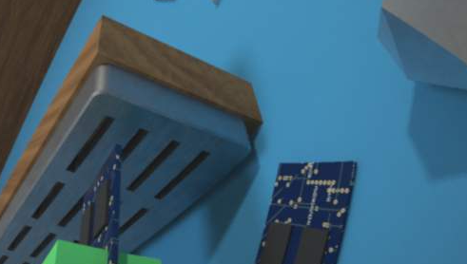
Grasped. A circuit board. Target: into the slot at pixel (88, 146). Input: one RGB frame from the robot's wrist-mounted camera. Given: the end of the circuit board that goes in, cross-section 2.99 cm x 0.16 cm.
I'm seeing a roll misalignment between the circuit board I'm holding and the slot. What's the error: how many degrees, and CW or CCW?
6° CCW
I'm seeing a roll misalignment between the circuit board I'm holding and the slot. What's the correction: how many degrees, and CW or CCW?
6° CW
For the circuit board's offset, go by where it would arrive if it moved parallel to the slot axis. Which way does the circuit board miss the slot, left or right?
right
